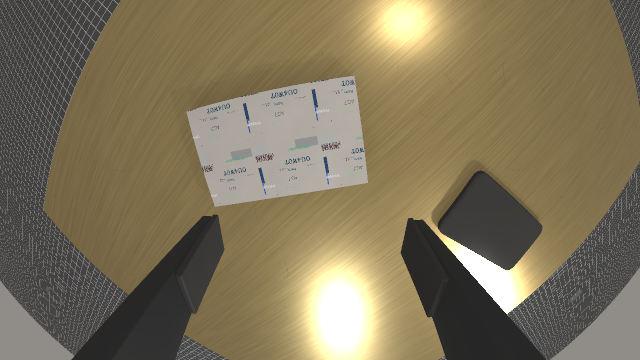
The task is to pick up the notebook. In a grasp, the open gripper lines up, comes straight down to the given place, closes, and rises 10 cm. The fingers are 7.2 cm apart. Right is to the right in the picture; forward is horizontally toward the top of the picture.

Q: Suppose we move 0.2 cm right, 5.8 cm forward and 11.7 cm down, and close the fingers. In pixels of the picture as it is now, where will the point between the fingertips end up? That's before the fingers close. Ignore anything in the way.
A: (316, 76)

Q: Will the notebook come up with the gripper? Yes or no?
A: No
